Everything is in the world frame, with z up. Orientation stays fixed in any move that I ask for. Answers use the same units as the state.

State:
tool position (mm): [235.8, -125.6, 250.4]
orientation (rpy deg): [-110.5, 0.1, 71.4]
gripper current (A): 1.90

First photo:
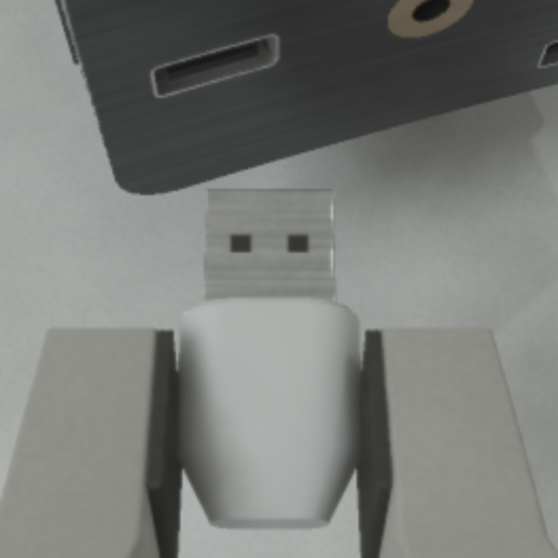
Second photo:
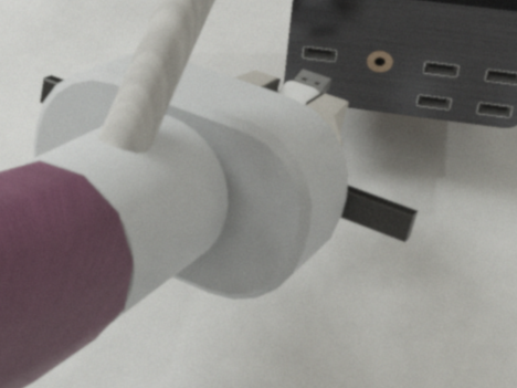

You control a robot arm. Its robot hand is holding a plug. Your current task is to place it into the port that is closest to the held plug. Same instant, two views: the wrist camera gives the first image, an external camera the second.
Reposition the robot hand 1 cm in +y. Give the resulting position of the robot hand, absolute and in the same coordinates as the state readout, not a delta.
[235.8, -115.6, 250.4]
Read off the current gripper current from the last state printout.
1.90 A
